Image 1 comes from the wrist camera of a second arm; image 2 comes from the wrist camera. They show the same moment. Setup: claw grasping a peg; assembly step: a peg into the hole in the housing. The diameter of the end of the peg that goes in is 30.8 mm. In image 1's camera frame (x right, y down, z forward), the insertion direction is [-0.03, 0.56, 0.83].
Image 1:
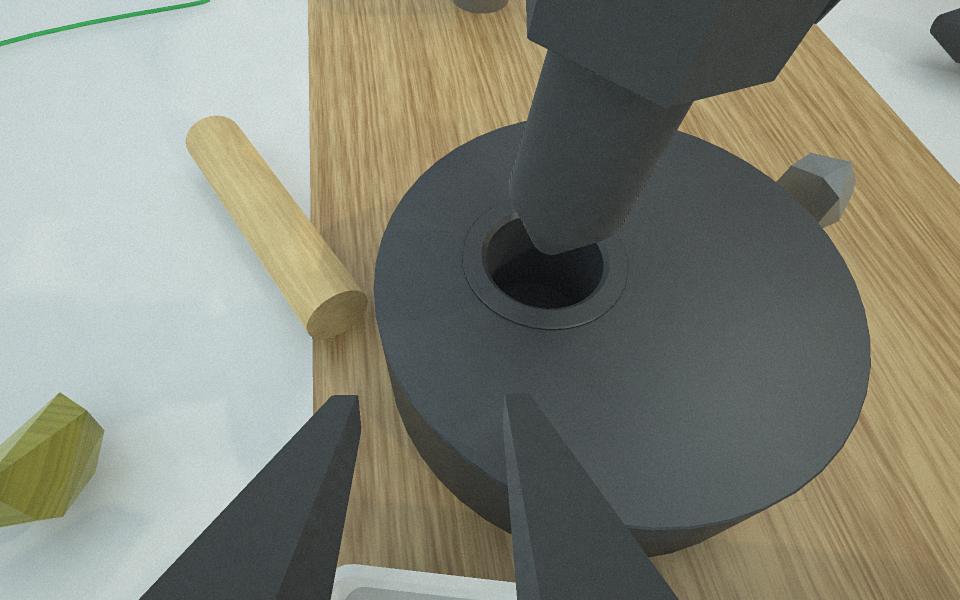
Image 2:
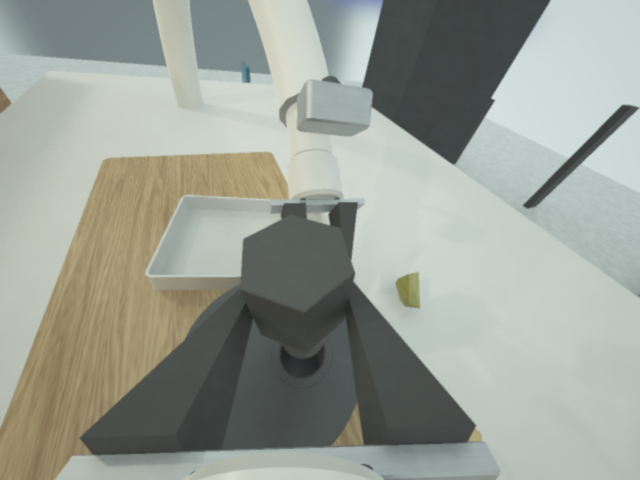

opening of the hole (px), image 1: [545, 256]
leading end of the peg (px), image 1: [548, 241]
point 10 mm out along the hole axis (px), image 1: [550, 234]
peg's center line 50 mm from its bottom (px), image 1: [612, 91]
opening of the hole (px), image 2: [302, 351]
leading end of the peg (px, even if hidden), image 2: [303, 343]
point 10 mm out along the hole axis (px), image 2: [303, 347]
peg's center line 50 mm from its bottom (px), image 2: [301, 317]
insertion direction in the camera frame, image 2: [-0.15, 0.68, 0.72]
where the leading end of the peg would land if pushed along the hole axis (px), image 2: [302, 348]
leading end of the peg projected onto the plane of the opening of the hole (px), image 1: [543, 262]

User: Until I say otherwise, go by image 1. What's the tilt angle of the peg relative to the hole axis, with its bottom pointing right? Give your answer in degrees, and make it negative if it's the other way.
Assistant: -7

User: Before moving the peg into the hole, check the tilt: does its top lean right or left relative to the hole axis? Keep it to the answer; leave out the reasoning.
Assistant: right

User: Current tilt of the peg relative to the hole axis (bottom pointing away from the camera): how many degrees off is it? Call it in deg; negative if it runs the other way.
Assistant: -2

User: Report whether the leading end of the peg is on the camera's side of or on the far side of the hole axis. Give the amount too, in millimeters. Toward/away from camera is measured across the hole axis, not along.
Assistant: camera's side, 3 mm

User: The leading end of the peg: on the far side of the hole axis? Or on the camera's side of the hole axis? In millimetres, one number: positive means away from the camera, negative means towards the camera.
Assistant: -3

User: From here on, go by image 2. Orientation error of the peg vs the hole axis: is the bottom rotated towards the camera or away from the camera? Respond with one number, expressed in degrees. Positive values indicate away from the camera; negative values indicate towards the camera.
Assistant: 3
